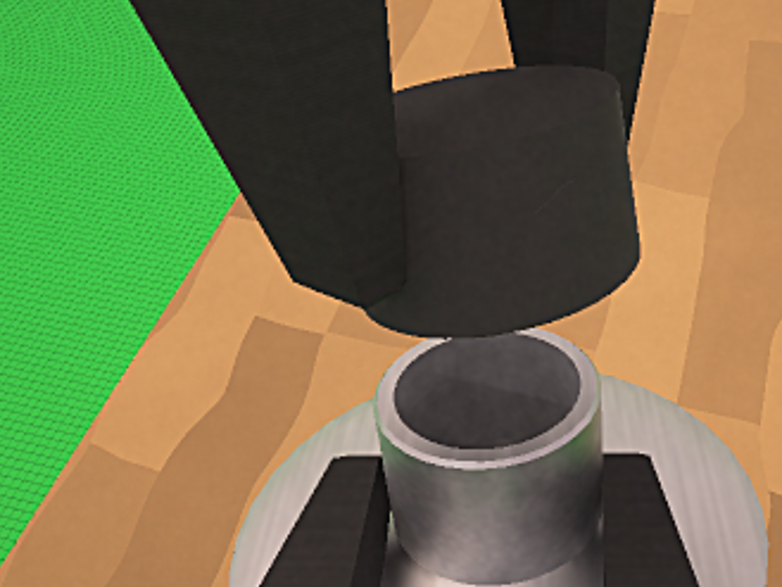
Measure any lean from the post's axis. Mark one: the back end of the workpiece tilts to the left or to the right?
left
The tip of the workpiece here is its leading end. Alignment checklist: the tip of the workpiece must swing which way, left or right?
left
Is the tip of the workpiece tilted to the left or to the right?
The tip is tilted to the right.
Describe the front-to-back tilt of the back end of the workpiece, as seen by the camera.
Leaning away from the camera
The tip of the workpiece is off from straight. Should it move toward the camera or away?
away
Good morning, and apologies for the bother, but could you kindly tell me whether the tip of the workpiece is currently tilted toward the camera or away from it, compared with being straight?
Toward
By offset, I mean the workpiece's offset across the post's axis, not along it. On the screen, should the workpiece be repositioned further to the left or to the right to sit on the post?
It should be repositioned further to the left.
